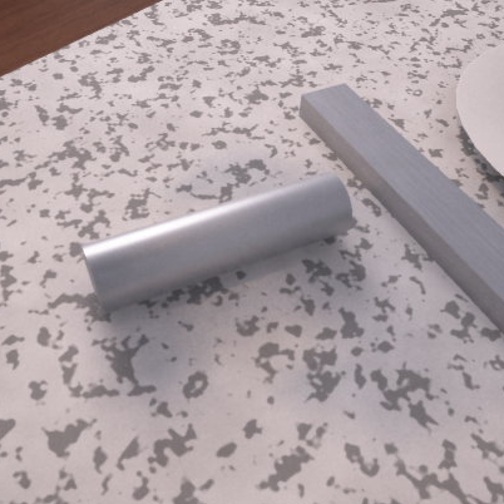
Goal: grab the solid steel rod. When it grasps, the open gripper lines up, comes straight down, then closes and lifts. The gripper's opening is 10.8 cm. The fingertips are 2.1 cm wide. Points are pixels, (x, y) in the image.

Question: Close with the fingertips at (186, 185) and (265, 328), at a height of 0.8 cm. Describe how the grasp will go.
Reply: It's held firmly, and lifts cleanly.
